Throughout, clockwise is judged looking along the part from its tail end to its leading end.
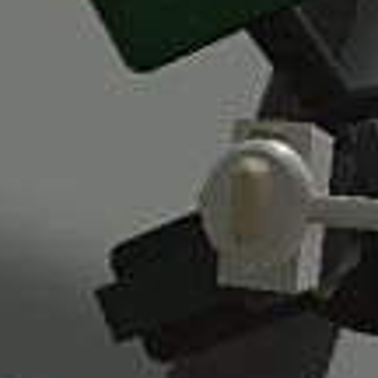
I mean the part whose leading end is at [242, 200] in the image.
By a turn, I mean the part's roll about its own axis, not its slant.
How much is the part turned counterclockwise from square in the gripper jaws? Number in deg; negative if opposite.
29
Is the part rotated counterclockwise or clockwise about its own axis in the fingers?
Counterclockwise
